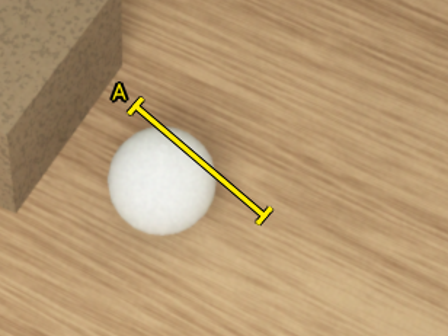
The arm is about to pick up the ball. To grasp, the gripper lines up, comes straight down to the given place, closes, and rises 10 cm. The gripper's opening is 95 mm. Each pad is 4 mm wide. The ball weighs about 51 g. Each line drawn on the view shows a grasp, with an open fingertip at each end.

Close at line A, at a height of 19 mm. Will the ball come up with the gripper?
No.
